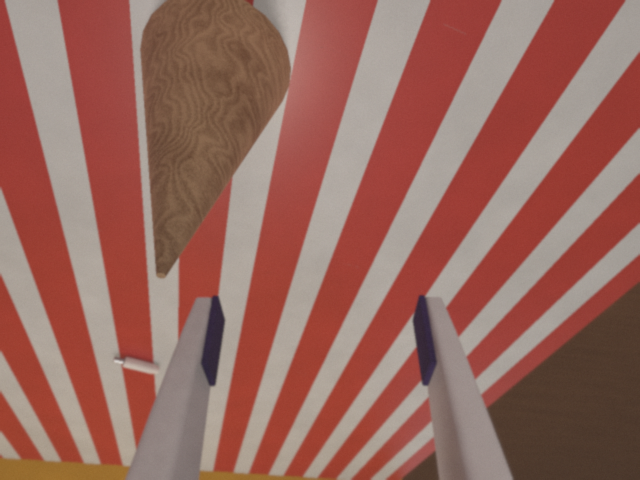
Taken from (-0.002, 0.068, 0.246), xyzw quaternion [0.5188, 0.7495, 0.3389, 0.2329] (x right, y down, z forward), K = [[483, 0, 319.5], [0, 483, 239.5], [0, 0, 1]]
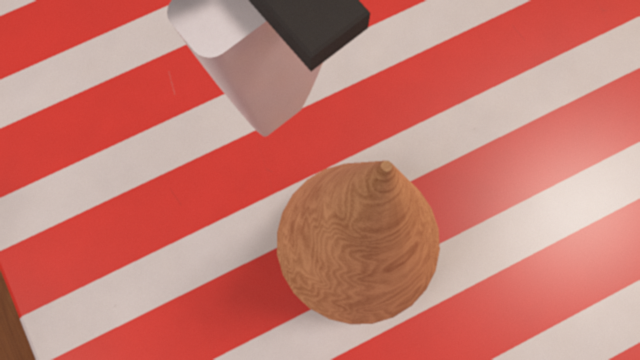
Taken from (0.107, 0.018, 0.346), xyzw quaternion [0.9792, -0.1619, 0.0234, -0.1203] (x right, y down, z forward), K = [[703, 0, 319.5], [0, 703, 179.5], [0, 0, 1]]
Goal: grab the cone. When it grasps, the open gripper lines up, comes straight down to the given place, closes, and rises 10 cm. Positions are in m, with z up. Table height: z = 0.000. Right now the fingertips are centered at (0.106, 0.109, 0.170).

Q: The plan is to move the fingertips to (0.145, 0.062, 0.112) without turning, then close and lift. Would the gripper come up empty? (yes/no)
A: no
